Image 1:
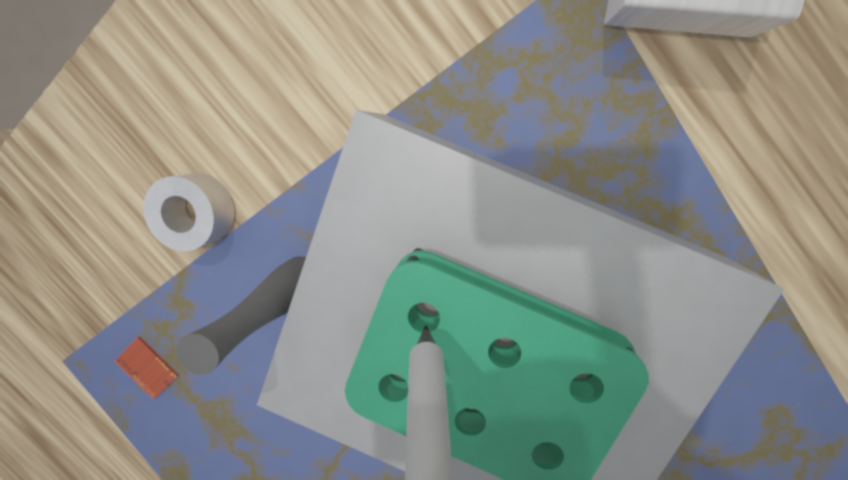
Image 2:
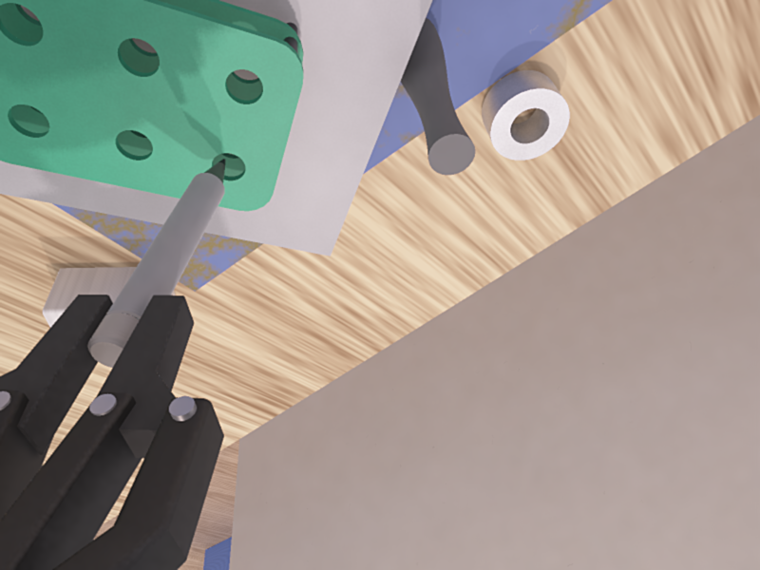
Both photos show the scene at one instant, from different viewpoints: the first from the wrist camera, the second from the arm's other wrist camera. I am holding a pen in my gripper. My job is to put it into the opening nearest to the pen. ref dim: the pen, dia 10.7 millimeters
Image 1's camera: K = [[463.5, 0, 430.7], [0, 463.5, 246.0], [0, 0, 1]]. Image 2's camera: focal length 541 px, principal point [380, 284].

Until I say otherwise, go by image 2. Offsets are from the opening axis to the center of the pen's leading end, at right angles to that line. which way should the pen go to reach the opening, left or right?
right

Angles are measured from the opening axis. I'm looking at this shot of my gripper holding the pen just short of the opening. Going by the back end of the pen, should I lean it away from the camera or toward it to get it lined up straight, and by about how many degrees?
Away from the camera, 3°

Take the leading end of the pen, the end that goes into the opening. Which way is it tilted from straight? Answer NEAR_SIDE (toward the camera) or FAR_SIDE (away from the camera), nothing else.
FAR_SIDE

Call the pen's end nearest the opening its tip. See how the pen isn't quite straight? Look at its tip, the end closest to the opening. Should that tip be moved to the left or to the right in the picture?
Left

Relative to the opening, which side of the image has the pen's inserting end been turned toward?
Right

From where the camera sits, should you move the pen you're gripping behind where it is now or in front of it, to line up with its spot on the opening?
Behind

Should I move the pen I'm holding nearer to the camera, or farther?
I should move it farther.

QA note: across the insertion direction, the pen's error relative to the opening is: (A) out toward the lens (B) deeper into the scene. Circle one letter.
A
